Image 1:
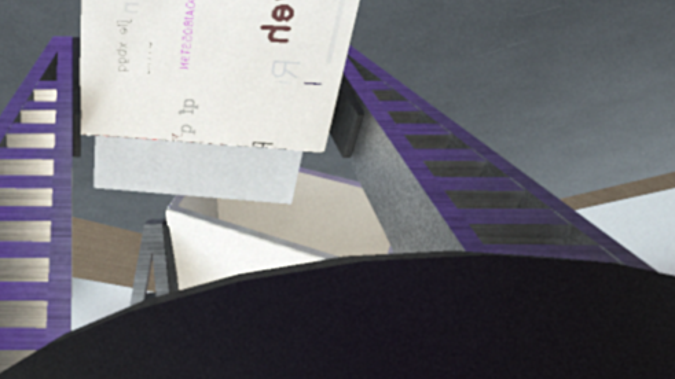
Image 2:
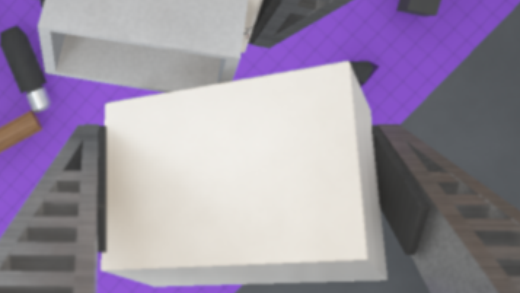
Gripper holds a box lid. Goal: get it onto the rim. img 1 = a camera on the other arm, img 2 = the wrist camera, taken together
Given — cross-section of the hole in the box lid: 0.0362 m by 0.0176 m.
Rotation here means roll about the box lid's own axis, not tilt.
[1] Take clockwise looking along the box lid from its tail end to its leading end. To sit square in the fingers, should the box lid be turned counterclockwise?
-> No

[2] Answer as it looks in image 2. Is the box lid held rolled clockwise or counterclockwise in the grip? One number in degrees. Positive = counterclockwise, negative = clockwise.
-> 27

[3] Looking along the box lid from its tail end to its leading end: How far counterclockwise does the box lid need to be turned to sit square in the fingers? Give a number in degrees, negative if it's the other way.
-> -27

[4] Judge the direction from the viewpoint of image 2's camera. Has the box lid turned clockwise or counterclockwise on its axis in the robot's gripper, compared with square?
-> Counterclockwise
